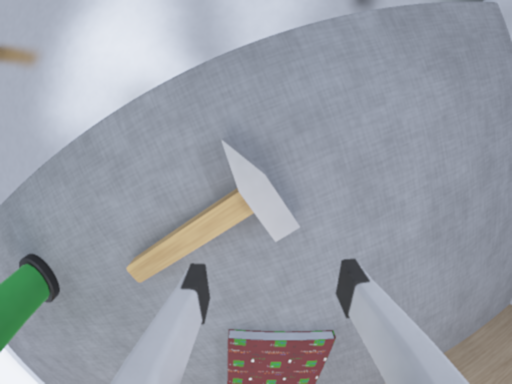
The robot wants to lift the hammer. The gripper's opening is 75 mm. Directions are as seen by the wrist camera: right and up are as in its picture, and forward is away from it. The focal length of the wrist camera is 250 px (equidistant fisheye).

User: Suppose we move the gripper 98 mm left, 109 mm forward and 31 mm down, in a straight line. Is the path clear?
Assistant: Yes.

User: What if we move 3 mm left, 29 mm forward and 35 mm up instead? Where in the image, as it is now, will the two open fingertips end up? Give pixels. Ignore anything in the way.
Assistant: [210, 216] and [322, 214]

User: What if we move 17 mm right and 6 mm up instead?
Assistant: [237, 273] and [364, 266]
